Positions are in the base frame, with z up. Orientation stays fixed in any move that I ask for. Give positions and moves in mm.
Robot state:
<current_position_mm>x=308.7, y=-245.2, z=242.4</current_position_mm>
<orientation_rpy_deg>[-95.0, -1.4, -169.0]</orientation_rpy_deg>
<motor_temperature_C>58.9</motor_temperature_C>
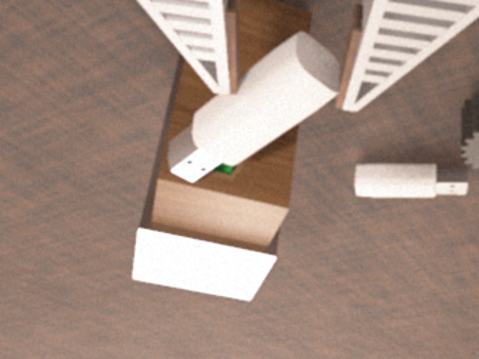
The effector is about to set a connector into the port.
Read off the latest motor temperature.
58.9 C
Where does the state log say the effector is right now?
x=308.7, y=-245.2, z=242.4
